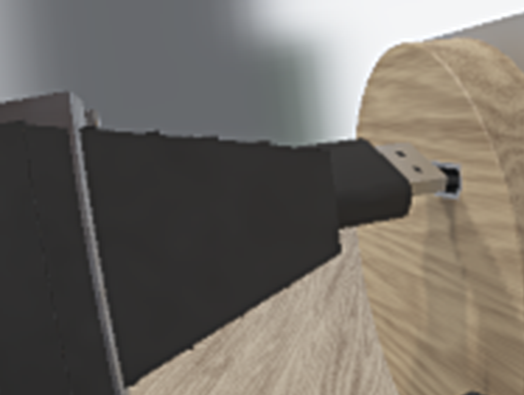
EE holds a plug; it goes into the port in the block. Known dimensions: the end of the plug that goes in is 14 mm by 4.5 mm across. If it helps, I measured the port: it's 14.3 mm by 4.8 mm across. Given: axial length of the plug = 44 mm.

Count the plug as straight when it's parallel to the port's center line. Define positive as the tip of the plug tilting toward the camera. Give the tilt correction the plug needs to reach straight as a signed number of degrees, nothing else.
10.5
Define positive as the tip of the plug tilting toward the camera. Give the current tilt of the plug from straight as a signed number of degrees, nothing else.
-10.5
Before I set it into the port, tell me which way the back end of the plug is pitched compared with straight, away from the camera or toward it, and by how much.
Toward the camera by 10.5°
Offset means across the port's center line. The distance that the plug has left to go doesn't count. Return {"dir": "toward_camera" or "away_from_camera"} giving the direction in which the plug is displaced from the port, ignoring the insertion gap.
{"dir": "away_from_camera"}
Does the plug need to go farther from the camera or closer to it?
Closer to the camera, by 2.6 mm.
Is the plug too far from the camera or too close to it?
Too far from the camera, by 2.6 mm.
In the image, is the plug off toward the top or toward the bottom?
Top
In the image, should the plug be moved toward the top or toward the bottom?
Bottom
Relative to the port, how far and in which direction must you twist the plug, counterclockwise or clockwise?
Twist it 27.3° counterclockwise.
